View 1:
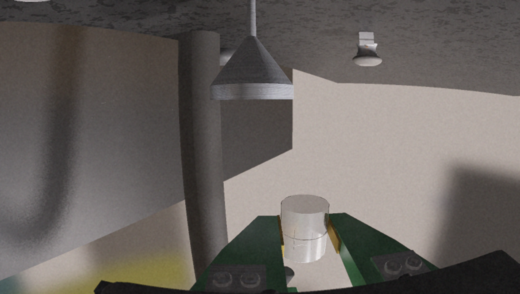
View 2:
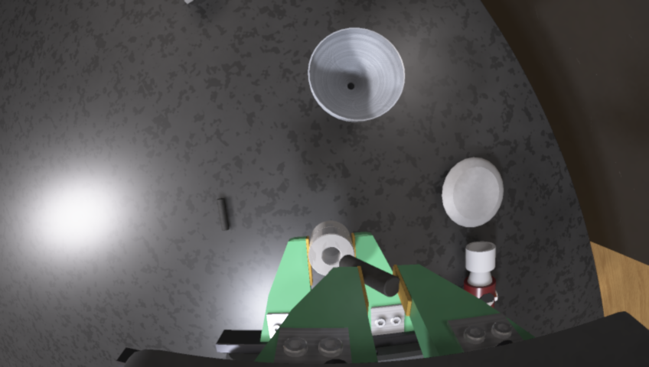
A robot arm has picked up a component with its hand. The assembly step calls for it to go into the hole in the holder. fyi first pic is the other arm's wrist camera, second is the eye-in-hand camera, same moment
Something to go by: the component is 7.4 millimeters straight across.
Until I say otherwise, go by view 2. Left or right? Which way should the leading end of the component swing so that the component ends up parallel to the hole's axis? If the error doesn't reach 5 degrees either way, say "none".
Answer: Right
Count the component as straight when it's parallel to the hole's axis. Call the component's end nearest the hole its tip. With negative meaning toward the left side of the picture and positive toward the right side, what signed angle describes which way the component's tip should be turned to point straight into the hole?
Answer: +27.0°
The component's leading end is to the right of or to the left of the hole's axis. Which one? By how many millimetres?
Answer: Right, 5.8 mm
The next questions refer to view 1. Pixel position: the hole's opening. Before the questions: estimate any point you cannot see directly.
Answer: (302, 250)
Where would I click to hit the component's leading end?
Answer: (288, 270)
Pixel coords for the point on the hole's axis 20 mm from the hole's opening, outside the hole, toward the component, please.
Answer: (299, 283)
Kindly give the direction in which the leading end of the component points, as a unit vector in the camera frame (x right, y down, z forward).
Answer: [0.45, -0.88, -0.18]
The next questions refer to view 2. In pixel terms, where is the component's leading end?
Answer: (346, 263)
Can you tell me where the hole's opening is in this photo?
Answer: (331, 255)
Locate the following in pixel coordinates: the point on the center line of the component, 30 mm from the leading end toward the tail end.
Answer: (392, 286)
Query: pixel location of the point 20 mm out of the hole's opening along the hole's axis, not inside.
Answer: (332, 273)
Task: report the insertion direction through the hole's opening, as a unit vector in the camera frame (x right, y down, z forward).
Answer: [0.00, -0.13, 0.99]
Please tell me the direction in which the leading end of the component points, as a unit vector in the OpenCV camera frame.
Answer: [-0.45, -0.06, 0.89]
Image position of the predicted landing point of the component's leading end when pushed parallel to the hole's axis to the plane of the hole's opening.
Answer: (344, 252)
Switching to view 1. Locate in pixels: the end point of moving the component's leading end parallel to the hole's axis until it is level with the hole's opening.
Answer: (289, 249)
